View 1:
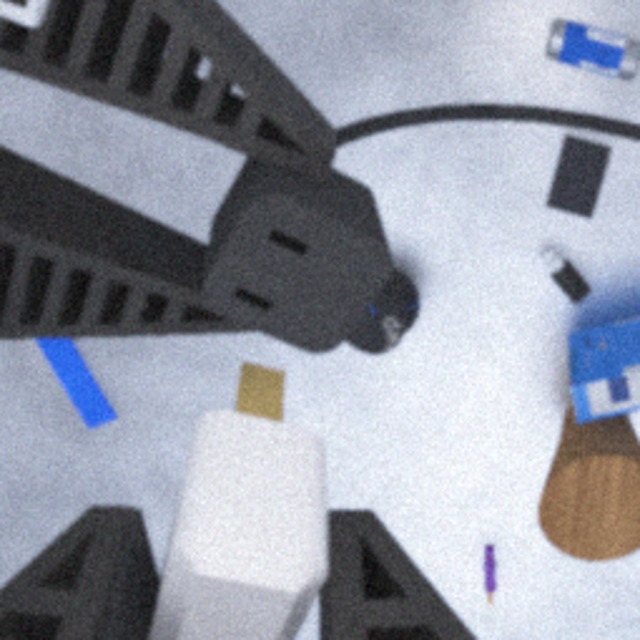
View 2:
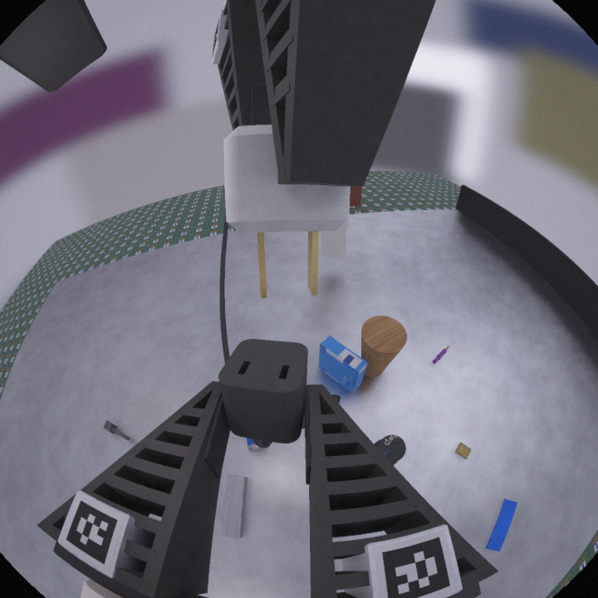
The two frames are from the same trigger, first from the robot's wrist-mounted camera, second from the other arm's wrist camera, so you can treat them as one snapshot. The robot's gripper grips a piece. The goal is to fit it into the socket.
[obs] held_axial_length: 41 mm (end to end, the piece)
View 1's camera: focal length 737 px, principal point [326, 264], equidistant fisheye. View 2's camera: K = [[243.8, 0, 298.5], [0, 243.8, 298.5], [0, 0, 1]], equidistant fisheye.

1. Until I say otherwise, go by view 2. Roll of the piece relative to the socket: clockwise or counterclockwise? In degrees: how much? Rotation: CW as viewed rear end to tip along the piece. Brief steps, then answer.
Across its tip, its midline runs from [261, 293] to [315, 291]
Matched to the socket, that would run from [262, 291] to [315, 293]
So it's rolled about 14° counterclockwise
So: Counterclockwise, 14°

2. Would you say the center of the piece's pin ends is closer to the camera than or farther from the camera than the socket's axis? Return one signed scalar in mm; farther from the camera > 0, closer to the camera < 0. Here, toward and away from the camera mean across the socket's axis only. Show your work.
View 2: tip at [288, 292], socket at [263, 369]
View 1: tip at [253, 402], socket at [270, 271]
Let g be the gap along the axis, d the offset away from view 2's camera, and s the offset to the right in view 2
s ≈ 7.6 mm
In view 2 it looks 19.4 mm out along the axis: 0.8 g + 0.59 d - 0.04 s = 19.4
In view 1 it looks -2.8 mm across the axis (right is positive): 0.96 d - 0.27 s = -2.8
Solving: g = 25.2 mm, d = -0.8 mm
So: -0.8

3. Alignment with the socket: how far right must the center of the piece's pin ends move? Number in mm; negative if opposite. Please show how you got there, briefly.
Tip at [288, 292], socket at [263, 369]
Gap along the axis ≈ 25.1 mm
Pushed straight in, it lands at [288, 370]
Its miss has a component of 24.7 px right
Scale that way ≈ 3.26 px/mm
Offset = 24.7 / 3.26 = 7.6 mm
So: -7.6

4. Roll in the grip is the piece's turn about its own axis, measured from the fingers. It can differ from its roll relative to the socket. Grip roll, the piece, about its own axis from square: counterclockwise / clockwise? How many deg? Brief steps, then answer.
Across its tip, its midline runs from [261, 293] to [315, 291]
Square in the fingers, that would run from [262, 296] to [312, 288]
So it's rolled about 17° clockwise
So: Clockwise, 17°

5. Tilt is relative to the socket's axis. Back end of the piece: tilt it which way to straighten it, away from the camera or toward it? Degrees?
Away from the camera, 4°
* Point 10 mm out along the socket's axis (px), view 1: [271, 304]
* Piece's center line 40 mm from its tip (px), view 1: [227, 633]
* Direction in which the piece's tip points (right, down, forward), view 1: [-0.01, -0.47, 0.88]
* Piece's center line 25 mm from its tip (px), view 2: [286, 194]
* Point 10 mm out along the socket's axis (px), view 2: [261, 341]
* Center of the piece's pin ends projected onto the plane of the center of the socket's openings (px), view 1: [254, 306]

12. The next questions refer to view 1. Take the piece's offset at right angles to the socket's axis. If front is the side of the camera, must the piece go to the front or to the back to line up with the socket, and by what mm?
To the front, 7.1 mm.

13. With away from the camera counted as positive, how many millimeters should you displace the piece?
-7.1 mm
